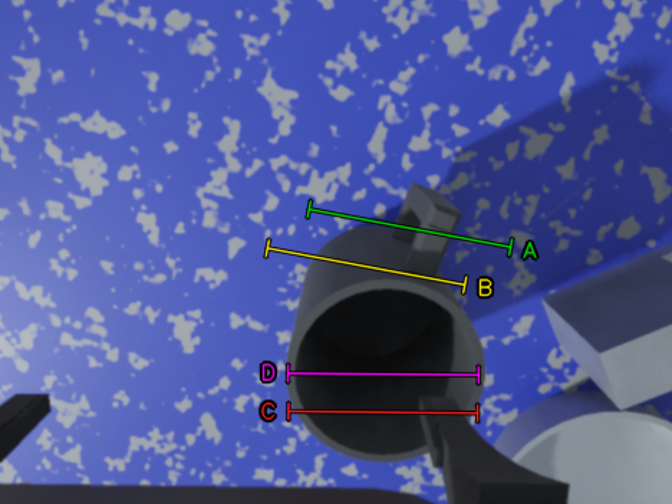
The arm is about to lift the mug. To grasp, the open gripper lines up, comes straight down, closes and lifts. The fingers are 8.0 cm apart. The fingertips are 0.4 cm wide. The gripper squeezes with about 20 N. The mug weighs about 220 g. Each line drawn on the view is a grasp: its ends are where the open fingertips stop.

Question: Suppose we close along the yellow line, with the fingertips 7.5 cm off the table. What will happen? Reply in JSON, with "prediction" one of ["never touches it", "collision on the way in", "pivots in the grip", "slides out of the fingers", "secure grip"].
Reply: {"prediction": "secure grip"}
